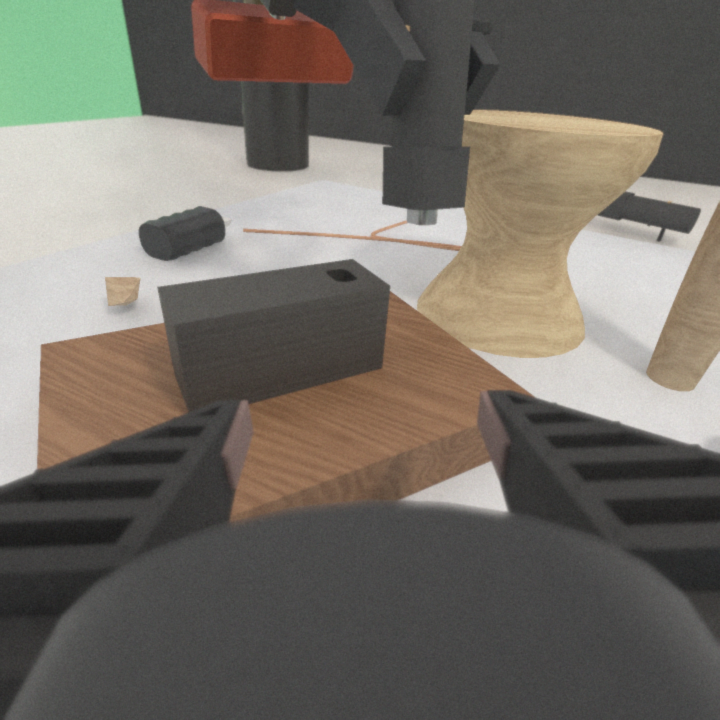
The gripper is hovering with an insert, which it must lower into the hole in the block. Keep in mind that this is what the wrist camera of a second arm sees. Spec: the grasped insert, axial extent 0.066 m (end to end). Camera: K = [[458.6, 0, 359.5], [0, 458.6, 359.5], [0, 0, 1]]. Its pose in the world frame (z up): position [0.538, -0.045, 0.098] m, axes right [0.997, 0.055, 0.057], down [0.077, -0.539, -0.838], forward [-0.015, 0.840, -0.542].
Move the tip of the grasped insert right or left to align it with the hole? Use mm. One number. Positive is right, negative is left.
-22.3
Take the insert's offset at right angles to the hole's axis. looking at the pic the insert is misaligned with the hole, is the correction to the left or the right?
to the left
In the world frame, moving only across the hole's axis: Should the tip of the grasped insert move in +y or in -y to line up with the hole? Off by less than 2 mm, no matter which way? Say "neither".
-y
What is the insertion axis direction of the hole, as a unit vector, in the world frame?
[0.00, 0.00, -1.00]
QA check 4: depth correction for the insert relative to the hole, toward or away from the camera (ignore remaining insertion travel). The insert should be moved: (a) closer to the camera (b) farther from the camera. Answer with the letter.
a
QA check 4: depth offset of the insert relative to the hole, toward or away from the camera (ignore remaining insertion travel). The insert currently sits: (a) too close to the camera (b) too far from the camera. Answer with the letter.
b
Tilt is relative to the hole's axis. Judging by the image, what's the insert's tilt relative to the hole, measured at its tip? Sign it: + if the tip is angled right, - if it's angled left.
4°
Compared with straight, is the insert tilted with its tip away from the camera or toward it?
It's tilted with its tip toward the camera.
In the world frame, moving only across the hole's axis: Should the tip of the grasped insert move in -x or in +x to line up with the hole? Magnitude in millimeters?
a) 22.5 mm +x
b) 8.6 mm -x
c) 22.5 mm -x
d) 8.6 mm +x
c
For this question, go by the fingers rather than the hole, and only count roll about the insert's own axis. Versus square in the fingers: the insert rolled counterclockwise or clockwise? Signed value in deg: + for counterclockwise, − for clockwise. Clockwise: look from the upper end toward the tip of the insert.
0
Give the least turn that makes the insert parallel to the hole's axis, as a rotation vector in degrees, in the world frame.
[8, 4, 0]
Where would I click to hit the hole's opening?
(341, 274)
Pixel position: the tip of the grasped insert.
(421, 223)
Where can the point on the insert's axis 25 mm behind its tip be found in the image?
(426, 130)
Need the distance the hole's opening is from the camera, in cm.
13.6 cm
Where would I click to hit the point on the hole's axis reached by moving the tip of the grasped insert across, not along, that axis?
(343, 232)
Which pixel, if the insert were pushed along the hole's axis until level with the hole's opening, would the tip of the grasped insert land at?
(416, 262)
